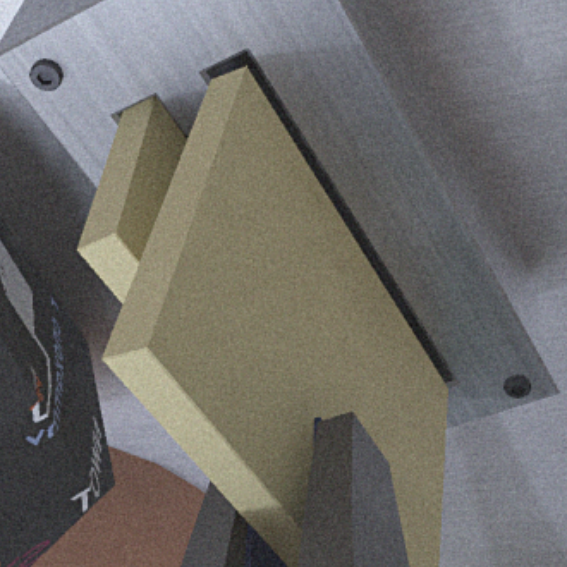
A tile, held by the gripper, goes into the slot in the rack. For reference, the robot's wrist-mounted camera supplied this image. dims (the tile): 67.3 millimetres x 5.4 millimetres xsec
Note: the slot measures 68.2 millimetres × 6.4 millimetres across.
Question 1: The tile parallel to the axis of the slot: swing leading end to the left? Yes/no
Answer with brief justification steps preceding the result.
Leading end at (343, 250)
30 mm back along its center line: (314, 415)
If it were straight, that would be at (344, 404)
The difference has a component of 30.9 px to the left
At about 8.11 px/mm, that's 30.9 / 8.11 = 3.8 mm
Its tail end leans asin(3.8 / 30) = 7° that way, so its leading end points to the right
Answer: yes
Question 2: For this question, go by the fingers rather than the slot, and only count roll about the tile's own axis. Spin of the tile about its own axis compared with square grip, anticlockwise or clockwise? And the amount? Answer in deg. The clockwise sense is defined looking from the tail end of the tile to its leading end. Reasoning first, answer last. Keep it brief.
Across its leading end, its midline runs from (326, 254) to (359, 245)
Square in the fingers, that would run from (326, 254) to (359, 245)
So it's rolled about 0°
Answer: 0°
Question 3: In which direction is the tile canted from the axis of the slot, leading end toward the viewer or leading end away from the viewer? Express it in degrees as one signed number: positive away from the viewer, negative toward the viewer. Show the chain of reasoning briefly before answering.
If it were straight, the tile would be seen about 39° from end-on
It's seen about 44° from end-on
Its tail end leans 44 - 39 = 5° away from the viewer, so its leading end points toward the viewer
Answer: -5
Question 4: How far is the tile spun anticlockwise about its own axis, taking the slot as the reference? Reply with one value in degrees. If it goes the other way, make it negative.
-1
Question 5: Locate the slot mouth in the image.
(343, 244)
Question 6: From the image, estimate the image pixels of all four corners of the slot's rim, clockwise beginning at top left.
(204, 73), (246, 53), (455, 383), (419, 394)
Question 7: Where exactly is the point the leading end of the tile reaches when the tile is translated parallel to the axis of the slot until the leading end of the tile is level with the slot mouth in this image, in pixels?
(342, 245)
